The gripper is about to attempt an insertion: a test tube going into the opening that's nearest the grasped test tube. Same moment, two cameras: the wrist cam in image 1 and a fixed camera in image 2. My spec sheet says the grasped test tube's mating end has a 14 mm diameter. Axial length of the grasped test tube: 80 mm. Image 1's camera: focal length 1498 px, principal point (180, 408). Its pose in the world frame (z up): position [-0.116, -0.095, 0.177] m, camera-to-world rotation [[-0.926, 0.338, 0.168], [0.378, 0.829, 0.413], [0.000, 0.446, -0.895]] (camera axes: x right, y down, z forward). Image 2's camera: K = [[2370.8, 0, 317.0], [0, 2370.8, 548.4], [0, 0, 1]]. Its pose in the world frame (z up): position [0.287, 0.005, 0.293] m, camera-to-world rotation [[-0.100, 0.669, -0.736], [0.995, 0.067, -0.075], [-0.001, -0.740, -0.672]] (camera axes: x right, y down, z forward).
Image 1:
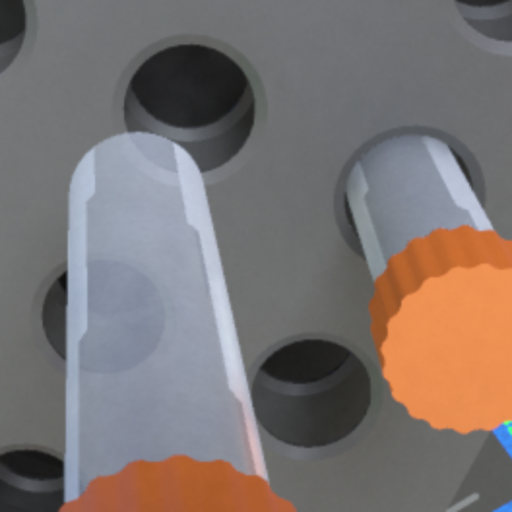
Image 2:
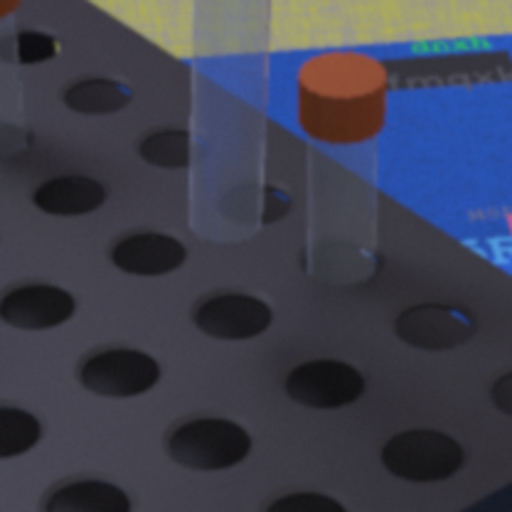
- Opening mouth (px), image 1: (189, 112)
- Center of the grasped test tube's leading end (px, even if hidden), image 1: (136, 194)
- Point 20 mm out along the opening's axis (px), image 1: (190, 163)
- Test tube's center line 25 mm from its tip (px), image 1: (146, 291)
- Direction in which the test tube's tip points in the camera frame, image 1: [-0.06, -0.47, 0.88]
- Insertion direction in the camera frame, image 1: [0.00, -0.45, 0.90]
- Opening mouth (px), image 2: (233, 312)
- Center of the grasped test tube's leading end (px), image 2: (224, 227)
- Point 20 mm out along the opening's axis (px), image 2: (231, 231)
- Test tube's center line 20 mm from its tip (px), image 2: (227, 137)
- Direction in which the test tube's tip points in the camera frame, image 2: [-0.05, 0.77, 0.64]
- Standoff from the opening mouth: 24.9 mm
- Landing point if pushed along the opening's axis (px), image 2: (228, 330)
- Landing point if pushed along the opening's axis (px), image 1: (142, 127)
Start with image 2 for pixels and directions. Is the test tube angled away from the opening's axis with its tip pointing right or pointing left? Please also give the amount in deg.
3° left
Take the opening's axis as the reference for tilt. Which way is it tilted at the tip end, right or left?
left
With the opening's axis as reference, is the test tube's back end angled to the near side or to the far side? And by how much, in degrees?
2° to the far side
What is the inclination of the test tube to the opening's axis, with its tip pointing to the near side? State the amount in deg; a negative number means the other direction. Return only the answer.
2
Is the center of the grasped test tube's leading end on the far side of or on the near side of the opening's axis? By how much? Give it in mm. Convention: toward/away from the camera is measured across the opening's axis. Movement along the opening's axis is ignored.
5.8 mm to the near side
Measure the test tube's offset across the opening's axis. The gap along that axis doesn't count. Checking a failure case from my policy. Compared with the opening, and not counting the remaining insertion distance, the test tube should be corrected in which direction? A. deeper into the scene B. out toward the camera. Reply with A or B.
A
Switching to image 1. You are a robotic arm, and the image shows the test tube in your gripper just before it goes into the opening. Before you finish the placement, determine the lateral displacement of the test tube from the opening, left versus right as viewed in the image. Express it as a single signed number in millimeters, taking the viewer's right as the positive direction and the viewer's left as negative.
-5.5 mm
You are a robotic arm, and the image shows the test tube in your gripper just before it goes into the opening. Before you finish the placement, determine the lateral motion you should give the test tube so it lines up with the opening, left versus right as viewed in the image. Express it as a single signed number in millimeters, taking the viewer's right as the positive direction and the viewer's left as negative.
+5.5 mm
